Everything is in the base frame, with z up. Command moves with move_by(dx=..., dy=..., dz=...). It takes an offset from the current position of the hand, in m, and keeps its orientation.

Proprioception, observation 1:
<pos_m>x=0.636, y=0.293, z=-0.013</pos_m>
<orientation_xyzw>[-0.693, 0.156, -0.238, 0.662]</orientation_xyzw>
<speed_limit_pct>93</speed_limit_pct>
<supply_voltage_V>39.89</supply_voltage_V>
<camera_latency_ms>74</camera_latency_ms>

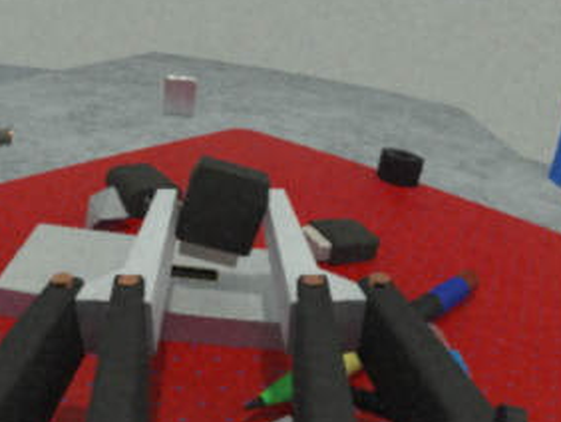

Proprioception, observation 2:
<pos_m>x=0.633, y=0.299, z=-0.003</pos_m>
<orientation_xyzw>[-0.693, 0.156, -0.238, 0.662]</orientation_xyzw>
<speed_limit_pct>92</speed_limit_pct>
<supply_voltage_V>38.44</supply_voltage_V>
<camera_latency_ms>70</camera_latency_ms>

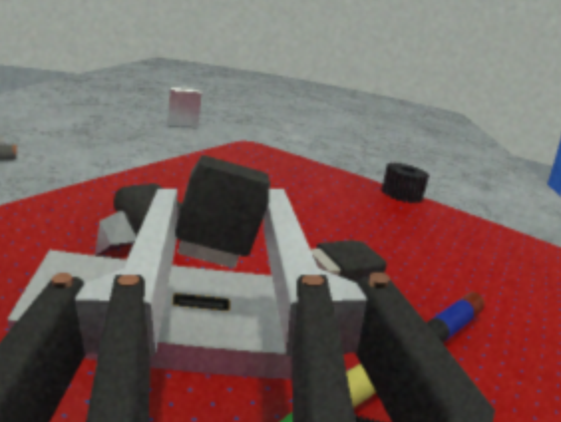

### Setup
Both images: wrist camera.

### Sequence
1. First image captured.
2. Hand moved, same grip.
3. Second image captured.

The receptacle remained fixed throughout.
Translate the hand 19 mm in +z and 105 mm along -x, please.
move_by(dx=-0.105, dy=0.000, dz=0.019)
